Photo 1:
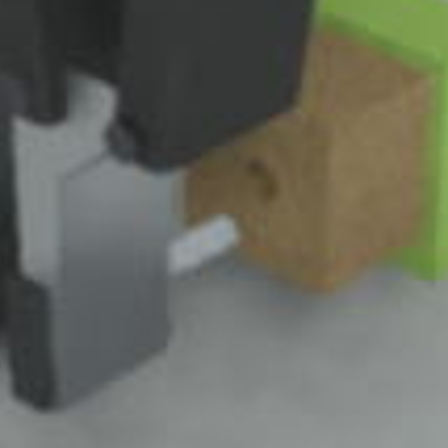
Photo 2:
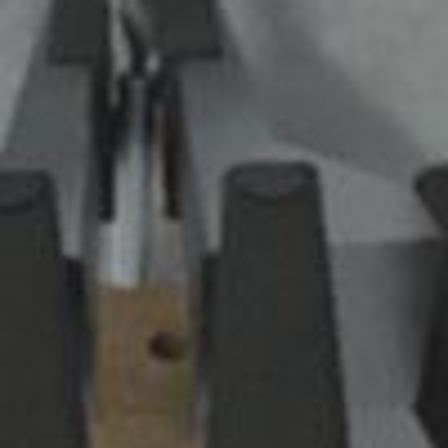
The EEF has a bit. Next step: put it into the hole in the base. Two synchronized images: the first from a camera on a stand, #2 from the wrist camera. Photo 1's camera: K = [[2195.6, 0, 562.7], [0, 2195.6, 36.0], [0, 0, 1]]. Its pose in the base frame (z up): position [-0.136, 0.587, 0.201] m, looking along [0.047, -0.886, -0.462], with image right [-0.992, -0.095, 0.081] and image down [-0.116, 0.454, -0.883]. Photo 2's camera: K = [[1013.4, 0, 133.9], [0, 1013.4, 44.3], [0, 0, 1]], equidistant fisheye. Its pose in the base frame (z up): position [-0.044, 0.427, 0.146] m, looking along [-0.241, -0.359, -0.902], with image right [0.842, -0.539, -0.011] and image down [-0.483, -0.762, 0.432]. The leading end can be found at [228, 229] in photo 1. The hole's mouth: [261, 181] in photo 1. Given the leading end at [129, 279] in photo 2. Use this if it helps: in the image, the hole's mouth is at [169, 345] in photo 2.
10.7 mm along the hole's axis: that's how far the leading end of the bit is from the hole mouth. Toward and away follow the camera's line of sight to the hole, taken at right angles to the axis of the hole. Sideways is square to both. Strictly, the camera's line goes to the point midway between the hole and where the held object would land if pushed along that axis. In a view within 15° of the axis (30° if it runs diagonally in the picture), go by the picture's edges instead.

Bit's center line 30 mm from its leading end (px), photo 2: [139, 44]
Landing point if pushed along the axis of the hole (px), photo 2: [131, 345]
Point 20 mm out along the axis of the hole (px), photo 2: [167, 214]
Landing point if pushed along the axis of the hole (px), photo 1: [288, 196]
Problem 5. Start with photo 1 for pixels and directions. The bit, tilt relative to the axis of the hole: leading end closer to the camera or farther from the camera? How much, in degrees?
Closer, 4°
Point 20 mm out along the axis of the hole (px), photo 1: [145, 245]
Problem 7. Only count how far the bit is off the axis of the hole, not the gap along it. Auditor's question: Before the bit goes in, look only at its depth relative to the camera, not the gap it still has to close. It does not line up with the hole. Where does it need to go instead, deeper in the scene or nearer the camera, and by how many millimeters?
Deeper in the scene, 3.3 mm
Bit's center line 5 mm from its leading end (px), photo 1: [196, 246]
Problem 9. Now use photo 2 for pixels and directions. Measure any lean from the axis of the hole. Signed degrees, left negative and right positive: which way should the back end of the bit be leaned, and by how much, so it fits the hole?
-4°
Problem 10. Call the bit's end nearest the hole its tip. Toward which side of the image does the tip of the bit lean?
Left
